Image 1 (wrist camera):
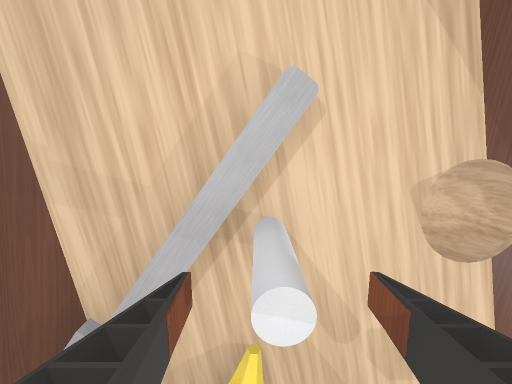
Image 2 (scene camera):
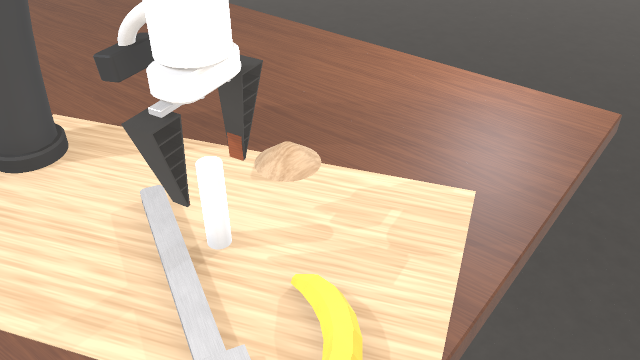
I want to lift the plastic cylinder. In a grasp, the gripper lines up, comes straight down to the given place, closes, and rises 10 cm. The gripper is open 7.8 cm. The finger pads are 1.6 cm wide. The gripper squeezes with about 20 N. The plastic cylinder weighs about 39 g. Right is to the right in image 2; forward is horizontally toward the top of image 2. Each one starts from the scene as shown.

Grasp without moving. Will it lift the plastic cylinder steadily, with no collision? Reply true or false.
true

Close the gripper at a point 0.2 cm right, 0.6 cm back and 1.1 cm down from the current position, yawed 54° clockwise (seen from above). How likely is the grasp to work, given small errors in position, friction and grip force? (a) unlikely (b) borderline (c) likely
c

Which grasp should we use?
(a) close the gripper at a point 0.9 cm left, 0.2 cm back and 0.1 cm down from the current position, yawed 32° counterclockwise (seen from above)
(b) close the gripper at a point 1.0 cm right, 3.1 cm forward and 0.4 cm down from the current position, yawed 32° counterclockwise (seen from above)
(a)

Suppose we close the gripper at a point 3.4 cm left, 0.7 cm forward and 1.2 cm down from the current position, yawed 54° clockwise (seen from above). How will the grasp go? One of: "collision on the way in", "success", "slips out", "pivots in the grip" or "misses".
collision on the way in

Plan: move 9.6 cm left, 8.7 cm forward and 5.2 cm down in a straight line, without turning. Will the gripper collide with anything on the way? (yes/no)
no

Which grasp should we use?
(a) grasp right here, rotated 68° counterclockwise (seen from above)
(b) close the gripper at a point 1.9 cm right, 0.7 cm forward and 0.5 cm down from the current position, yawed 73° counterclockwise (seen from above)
(a)

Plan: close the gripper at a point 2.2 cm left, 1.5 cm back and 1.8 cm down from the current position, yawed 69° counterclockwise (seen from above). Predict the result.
The fingers miss it, and close on air.

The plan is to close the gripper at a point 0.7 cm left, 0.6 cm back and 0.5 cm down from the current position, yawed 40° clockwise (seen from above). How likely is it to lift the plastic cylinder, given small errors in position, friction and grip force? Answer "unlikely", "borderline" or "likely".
likely

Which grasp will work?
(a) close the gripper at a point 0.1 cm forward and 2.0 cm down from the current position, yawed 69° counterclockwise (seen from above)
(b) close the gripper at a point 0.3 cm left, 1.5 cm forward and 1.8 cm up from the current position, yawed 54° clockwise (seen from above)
(a)
